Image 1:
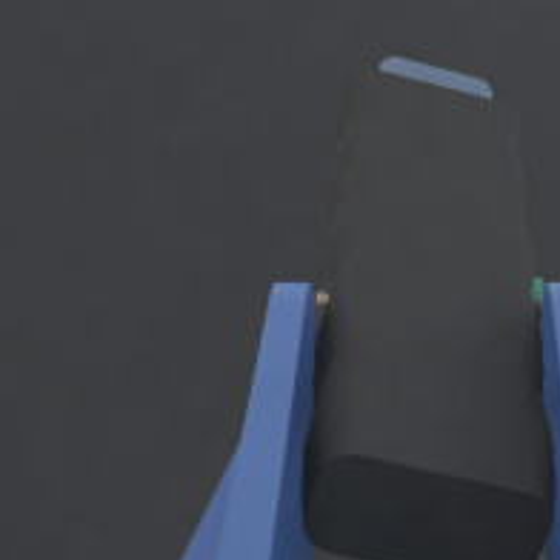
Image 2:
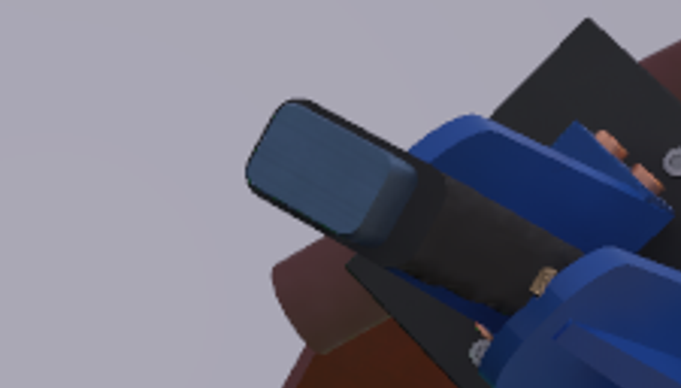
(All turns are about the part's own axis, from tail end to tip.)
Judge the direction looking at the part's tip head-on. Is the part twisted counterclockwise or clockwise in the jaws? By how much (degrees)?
Counterclockwise, 16°
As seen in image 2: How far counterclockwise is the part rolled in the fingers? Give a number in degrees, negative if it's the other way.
16
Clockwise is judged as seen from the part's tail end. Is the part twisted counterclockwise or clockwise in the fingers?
Clockwise
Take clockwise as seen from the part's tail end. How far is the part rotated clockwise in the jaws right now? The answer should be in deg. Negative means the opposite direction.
16
